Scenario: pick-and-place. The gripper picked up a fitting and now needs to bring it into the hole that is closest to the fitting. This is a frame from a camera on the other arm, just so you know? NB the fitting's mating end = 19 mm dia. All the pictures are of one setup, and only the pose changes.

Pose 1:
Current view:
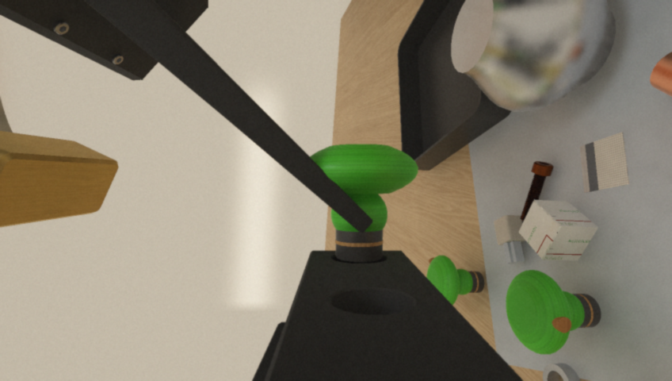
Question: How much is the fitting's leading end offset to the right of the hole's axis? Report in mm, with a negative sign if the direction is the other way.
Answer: 0.0
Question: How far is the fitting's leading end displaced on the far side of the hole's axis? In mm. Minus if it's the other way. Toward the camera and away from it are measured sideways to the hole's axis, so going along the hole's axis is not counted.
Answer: 0.0
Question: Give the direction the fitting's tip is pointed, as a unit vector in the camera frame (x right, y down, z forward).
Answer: [0.00, 1.00, 0.03]

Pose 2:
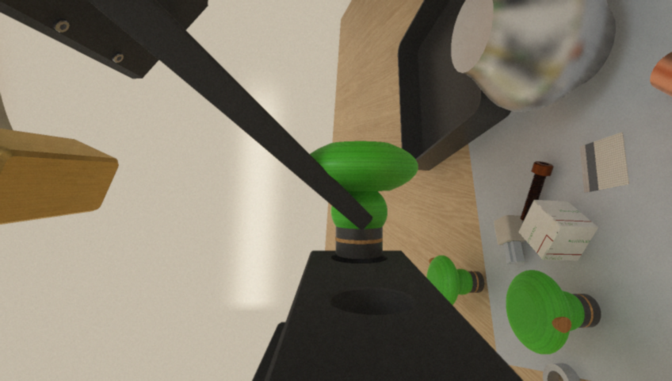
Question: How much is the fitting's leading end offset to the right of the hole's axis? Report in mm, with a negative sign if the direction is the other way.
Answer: -0.1
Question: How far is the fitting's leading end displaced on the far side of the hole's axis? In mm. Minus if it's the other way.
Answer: 0.3
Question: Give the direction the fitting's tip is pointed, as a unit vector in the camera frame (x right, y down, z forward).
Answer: [0.00, 1.00, 0.03]

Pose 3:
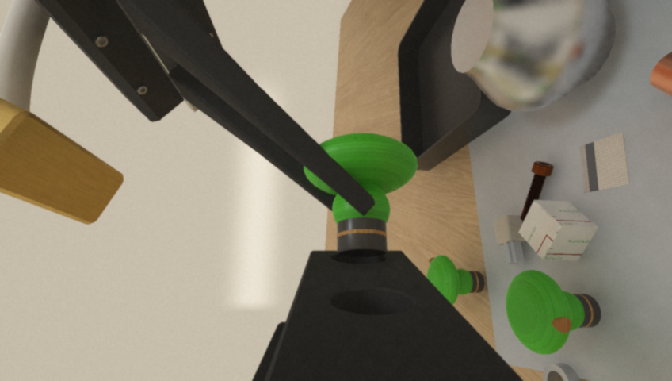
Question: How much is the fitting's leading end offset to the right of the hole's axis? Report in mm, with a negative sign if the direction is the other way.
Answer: 1.2
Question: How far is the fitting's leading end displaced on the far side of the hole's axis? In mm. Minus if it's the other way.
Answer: -8.9
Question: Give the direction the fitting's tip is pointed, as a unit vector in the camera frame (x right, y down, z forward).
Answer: [0.00, 0.94, -0.33]

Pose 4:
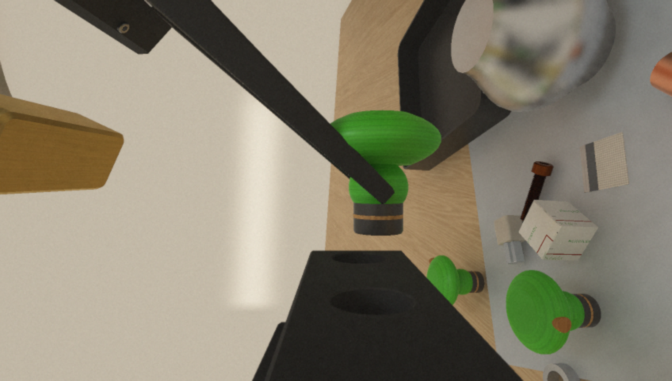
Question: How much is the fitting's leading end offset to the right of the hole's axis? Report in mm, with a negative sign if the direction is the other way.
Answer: 7.4
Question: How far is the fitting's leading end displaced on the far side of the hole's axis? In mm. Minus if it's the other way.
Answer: -6.5
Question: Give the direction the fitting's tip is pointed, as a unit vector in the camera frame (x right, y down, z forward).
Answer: [0.00, 1.00, 0.03]

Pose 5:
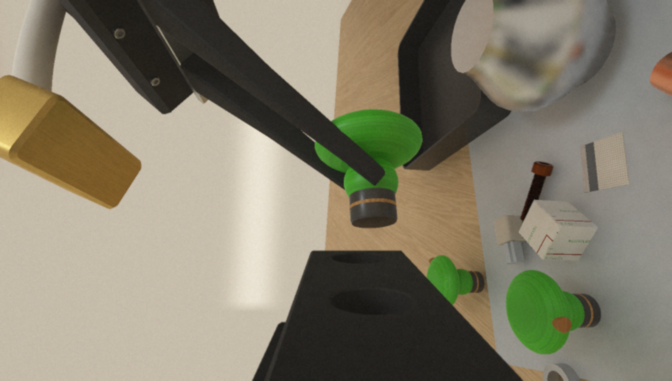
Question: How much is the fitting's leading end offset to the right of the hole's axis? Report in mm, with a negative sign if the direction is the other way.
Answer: 6.0
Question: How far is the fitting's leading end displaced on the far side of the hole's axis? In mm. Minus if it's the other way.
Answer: 0.8
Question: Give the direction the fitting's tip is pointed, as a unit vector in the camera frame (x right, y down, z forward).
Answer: [0.04, 0.94, -0.34]

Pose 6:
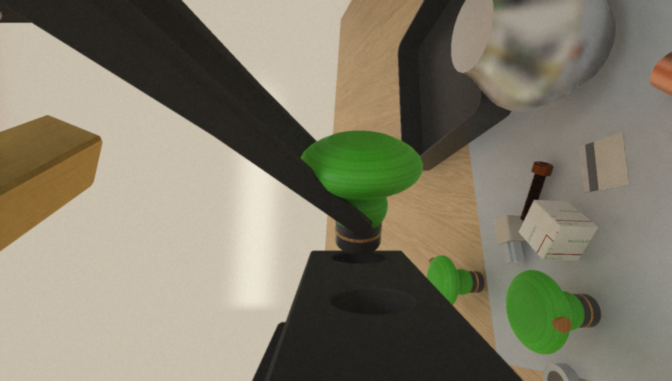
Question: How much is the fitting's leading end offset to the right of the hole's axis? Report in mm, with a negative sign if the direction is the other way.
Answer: -0.6
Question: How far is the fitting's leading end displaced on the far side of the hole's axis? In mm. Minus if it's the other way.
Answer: 5.4
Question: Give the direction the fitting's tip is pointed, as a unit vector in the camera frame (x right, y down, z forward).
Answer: [-0.01, 0.91, 0.42]
